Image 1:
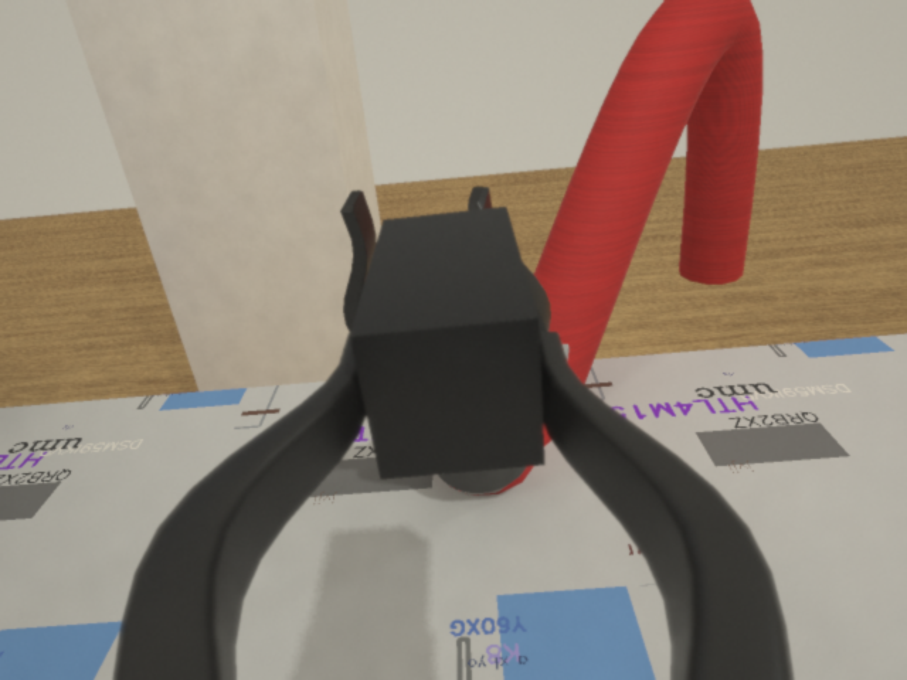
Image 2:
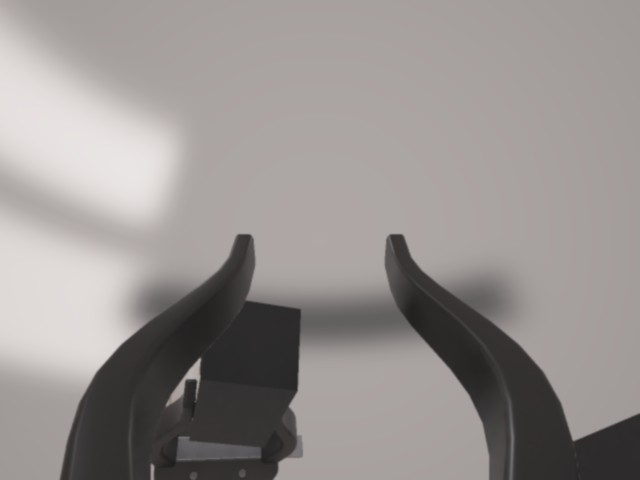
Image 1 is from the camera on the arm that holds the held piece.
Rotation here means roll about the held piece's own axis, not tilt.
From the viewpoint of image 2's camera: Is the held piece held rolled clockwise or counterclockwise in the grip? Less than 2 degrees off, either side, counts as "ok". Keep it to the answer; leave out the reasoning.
clockwise
